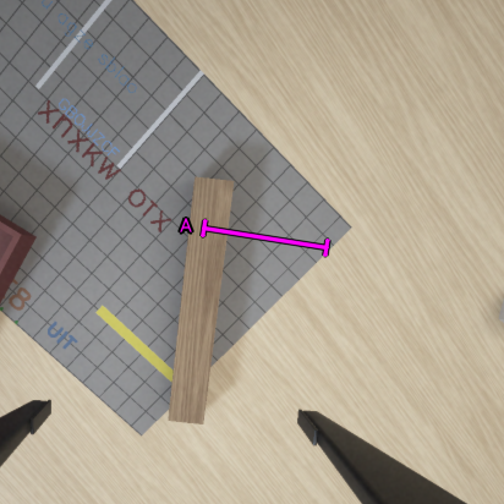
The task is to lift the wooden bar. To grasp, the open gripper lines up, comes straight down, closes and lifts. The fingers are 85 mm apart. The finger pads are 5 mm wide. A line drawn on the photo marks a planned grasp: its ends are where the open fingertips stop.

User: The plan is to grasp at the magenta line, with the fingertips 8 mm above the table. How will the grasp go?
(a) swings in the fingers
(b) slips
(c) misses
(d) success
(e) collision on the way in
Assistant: e
